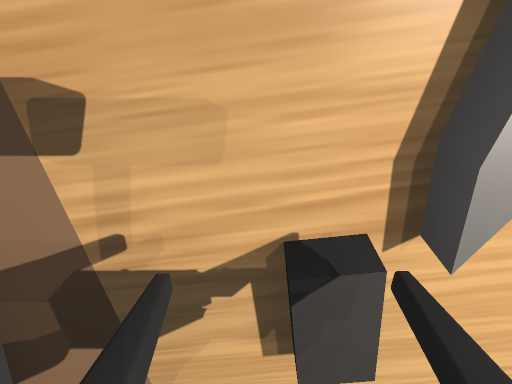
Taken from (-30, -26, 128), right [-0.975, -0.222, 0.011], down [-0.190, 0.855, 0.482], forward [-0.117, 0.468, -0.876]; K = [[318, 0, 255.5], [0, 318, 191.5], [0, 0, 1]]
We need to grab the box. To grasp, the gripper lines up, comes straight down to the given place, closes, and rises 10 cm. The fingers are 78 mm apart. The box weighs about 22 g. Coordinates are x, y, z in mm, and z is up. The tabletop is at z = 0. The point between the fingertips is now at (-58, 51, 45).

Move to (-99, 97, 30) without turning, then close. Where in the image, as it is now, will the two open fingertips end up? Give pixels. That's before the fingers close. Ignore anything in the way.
(256, 340) and (419, 338)

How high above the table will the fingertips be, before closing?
30 mm

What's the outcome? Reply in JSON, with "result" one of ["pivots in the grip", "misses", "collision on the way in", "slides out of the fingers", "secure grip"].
{"result": "misses"}
